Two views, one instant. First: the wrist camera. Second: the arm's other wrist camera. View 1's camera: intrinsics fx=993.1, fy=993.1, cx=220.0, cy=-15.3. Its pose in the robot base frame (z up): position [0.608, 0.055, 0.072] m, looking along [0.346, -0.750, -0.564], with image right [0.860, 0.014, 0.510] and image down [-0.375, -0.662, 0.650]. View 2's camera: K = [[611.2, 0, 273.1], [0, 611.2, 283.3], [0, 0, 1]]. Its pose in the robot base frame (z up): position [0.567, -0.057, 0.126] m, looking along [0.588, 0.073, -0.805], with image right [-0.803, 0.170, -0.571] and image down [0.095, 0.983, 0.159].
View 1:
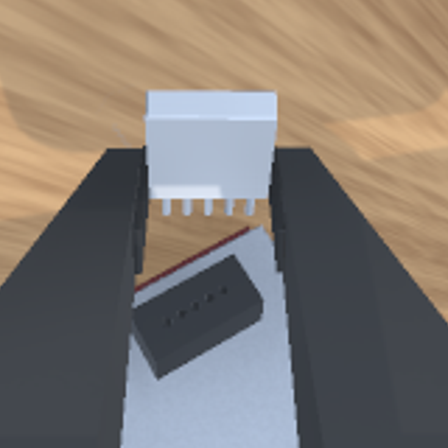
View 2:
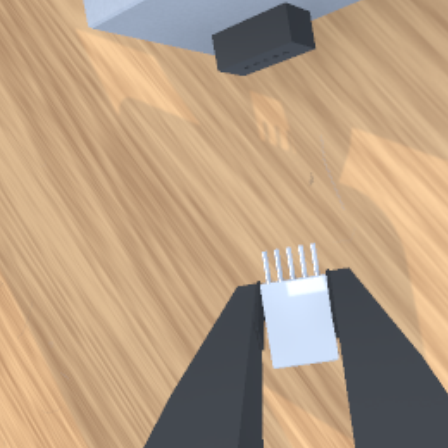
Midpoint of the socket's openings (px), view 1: x=196, y=305
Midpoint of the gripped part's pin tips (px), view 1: x=207, y=211
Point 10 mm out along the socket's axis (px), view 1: x=195, y=277
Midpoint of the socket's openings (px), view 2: x=266, y=60
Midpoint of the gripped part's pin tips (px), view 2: x=288, y=247
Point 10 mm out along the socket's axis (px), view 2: x=274, y=108
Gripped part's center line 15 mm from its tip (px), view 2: x=299, y=318
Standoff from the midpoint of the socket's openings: 39.5 mm
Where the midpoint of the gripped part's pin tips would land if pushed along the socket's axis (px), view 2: x=255, y=54
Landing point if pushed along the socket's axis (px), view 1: x=206, y=338
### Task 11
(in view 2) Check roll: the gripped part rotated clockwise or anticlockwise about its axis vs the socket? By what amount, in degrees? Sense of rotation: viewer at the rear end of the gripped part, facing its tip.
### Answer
30° clockwise
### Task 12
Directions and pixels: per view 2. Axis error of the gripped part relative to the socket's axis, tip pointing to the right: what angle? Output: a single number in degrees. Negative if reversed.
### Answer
1
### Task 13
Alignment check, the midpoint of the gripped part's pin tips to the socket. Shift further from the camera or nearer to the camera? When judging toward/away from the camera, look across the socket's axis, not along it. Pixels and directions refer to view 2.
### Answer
Further
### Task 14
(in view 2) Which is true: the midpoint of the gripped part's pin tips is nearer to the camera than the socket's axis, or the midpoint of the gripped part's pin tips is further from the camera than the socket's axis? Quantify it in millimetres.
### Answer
5.1 mm nearer
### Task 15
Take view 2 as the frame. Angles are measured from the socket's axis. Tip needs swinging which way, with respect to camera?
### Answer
Toward the camera.
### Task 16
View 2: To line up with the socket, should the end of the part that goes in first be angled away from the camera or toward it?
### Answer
toward
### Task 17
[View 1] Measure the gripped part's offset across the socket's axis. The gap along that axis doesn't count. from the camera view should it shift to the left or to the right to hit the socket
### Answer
to the left
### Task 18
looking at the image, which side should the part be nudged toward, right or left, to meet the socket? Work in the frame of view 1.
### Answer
left
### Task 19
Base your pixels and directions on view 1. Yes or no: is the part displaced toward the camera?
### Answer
Yes
